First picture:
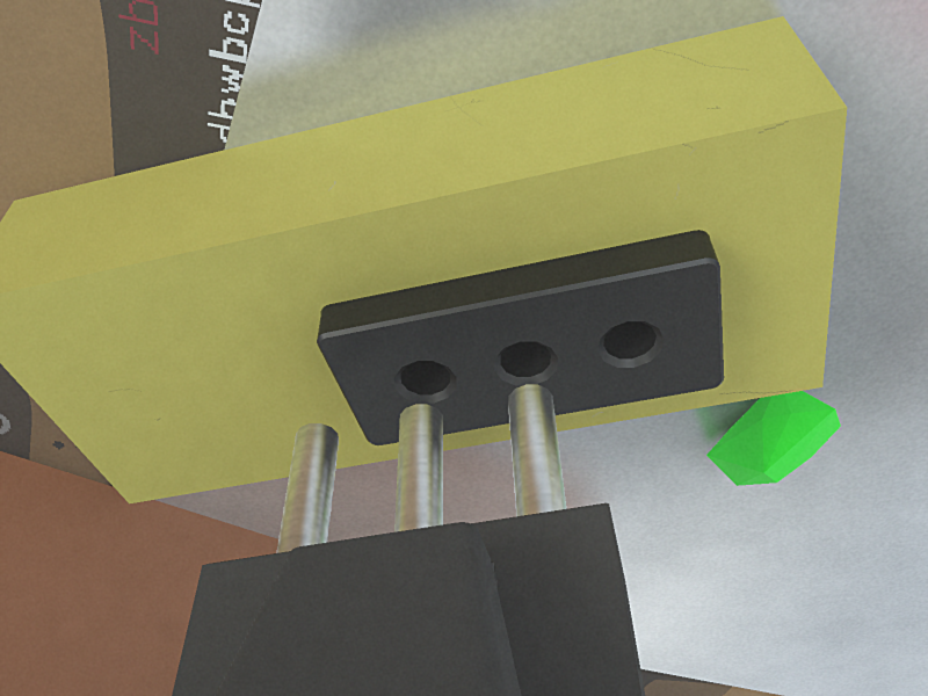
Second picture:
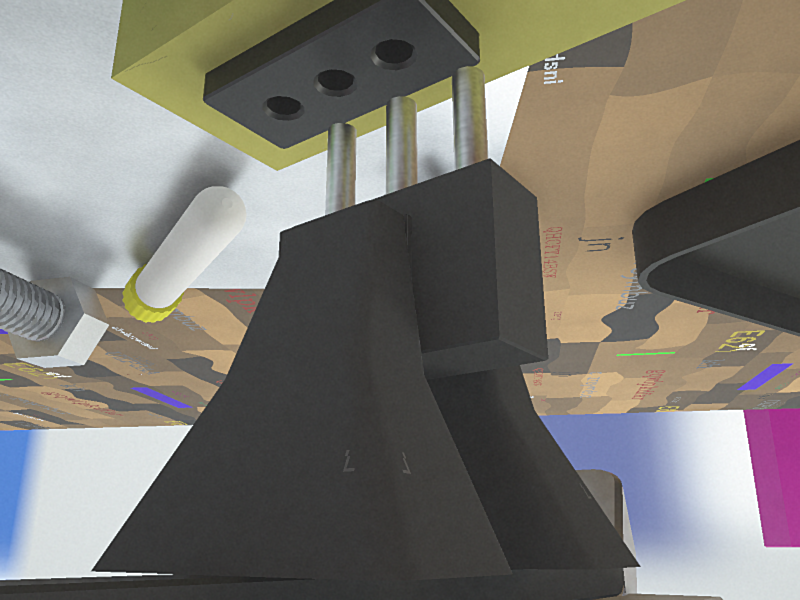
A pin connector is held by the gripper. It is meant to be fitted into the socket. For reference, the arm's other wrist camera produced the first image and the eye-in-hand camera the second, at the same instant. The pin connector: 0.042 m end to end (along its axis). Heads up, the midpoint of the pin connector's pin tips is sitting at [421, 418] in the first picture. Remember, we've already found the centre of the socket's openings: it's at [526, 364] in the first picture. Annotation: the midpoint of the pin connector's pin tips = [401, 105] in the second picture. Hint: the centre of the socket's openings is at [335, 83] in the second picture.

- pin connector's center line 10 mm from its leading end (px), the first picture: [419, 494]
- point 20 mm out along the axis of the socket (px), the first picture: [540, 510]
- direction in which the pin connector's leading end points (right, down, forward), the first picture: [-0.01, -0.70, 0.71]
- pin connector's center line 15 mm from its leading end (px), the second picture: [401, 192]
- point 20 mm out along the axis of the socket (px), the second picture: [332, 192]
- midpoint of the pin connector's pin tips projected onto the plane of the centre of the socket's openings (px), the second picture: [401, 64]
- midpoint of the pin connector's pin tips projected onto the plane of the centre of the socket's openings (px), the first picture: [422, 368]
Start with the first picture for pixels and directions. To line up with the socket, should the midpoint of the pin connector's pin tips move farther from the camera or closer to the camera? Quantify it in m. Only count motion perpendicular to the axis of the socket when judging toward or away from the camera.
0.0000 m
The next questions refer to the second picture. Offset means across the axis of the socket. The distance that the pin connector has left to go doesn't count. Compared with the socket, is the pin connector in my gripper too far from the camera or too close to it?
It's too close to the camera.
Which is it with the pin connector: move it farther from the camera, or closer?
Move it farther from the camera, 5.5 mm.
